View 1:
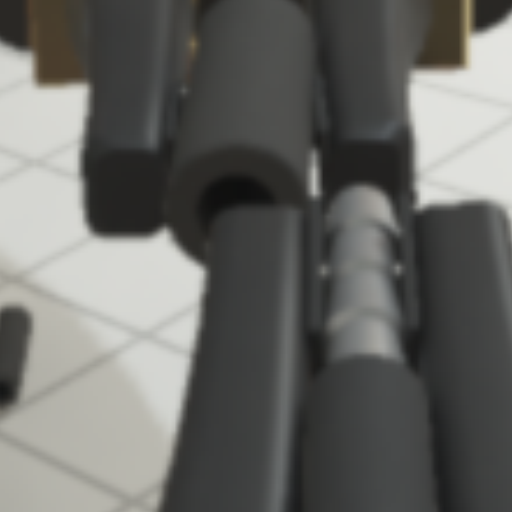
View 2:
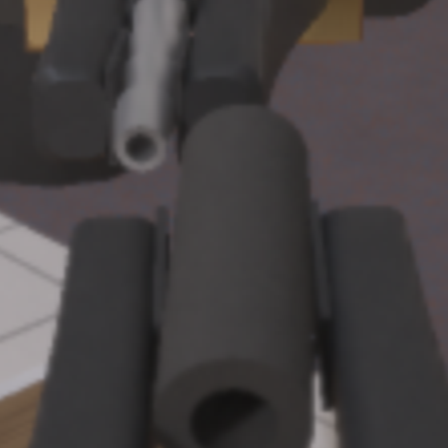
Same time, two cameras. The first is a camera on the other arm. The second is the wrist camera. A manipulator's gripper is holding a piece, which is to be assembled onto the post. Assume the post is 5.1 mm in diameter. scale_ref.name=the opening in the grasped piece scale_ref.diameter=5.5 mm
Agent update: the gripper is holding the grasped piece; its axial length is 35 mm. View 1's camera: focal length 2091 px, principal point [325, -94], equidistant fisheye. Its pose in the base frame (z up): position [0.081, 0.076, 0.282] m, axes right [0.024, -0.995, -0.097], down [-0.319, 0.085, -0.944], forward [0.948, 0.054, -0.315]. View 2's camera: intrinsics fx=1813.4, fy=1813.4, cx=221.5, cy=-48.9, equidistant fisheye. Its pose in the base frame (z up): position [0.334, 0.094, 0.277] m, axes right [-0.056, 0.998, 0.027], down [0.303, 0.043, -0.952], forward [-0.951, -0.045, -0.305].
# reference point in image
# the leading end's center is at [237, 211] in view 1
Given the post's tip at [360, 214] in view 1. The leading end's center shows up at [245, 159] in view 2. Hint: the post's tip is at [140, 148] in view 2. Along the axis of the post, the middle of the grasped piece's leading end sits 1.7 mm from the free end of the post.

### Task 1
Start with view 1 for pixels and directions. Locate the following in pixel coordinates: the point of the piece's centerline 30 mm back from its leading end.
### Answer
[253, 65]
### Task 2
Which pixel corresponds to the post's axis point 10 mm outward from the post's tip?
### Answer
[358, 158]
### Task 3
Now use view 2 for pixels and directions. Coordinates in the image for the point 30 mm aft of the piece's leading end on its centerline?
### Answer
[235, 381]
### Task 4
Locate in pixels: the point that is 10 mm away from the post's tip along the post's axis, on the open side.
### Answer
[131, 211]
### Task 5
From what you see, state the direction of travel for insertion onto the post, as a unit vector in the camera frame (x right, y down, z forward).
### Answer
[0.03, -0.36, 0.93]
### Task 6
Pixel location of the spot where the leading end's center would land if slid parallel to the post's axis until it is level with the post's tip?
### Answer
[245, 149]
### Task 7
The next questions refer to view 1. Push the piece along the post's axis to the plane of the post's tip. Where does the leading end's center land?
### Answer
[236, 221]
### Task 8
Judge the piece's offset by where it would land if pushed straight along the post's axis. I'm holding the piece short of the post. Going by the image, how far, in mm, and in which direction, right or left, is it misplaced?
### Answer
8.2 mm, left
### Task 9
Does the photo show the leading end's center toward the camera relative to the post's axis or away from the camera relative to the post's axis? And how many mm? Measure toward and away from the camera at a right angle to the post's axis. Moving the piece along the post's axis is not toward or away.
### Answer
away, 0.9 mm
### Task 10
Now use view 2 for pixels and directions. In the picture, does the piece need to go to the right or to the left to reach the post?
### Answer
It needs to go to the left.
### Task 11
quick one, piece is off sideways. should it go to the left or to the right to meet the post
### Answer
to the left
